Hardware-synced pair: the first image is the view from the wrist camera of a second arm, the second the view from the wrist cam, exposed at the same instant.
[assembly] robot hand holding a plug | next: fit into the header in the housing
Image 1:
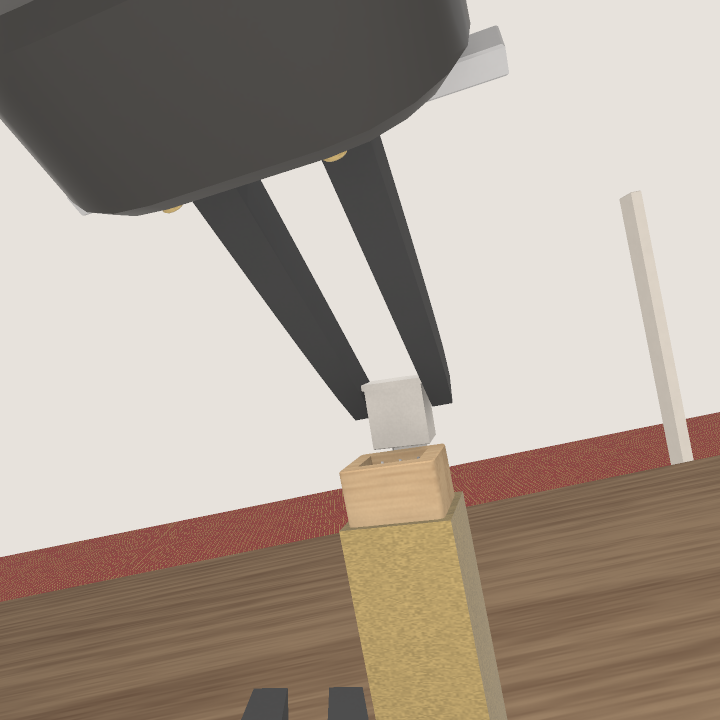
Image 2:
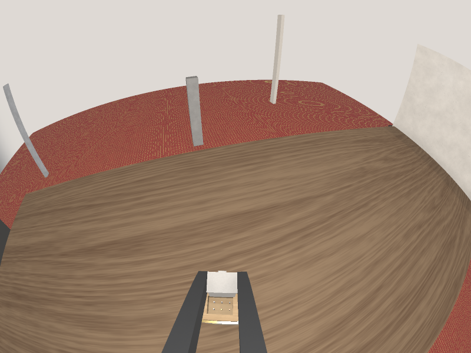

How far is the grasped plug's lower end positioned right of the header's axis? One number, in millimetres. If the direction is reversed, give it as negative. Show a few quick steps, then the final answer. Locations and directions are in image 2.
Leading end at (222,288), header at (220,305)
Gap along the axis ≈ 1.7 mm
Pushed straight in, it lands at (222,288)
Its miss has a component of 1.7 px right
Scale that way ≈ 1.3 px/mm
Offset = 1.7 / 1.3 = 1.3 mm
So: 1.3

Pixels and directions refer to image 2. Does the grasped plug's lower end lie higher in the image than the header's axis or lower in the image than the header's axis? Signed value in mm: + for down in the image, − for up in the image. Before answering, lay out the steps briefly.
Leading end at (222,288), header at (220,305)
Gap along the axis ≈ 1.7 mm
Pushed straight in, it lands at (222,288)
Its miss has a component of 16.7 px up in the image
Scale that way ≈ 1.2 px/mm
Offset = 16.7 / 1.2 = 13.9 mm
So: -13.9

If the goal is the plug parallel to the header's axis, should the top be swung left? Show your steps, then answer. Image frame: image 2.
Leading end at (222,288)
20 mm back along its center line: (222,282)
If it were straight, that would be at (221,282)
The difference has a component of 1.1 px right
At about 1.48 px/mm, that's 1.1 / 1.48 = 0.7 mm
Its top leans asin(0.7 / 20) = 2° that way, so its leading end points left
So: Yes
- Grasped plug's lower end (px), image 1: (405,442)
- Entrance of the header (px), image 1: (393,457)
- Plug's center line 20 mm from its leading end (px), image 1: (396,384)
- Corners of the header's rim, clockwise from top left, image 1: (357,466), (370,455), (427,448), (419,458)
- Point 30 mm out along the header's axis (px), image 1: (375,363)
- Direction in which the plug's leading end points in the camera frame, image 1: [0.16, 0.99, 0.02]
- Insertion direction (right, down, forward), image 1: [0.19, 0.98, 0.00]
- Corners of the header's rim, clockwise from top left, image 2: (208,295), (233,296), (232,314), (206,313)
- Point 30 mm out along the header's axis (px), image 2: (217,300)
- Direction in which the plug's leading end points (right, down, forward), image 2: [-0.06, 0.72, 0.69]
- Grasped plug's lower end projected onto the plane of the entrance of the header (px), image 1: (406,447)

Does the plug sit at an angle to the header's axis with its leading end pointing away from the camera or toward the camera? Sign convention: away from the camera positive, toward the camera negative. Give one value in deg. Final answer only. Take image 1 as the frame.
1
